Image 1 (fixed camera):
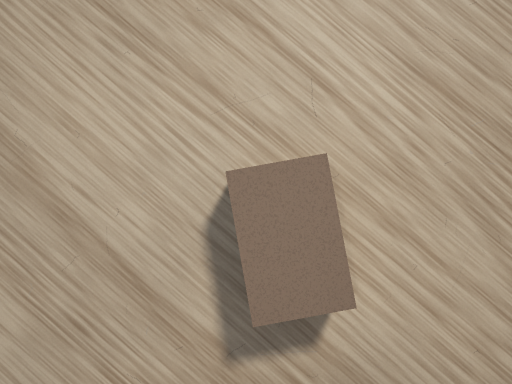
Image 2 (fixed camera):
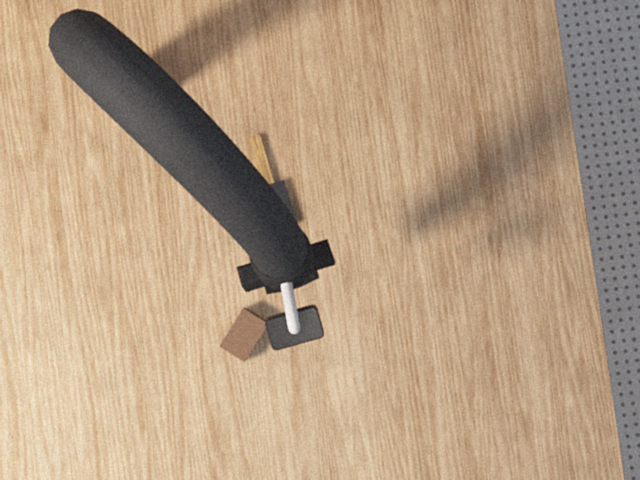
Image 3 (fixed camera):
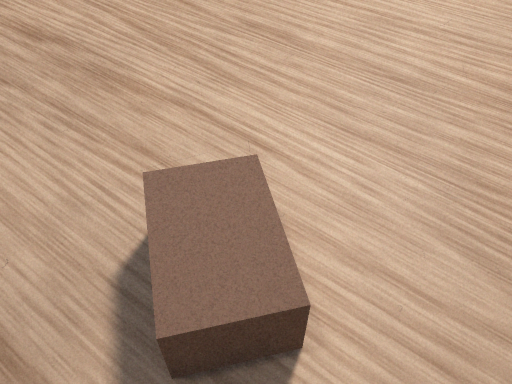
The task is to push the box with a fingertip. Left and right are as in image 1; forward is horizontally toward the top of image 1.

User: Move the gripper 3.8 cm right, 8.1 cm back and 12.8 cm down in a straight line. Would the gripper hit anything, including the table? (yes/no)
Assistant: no
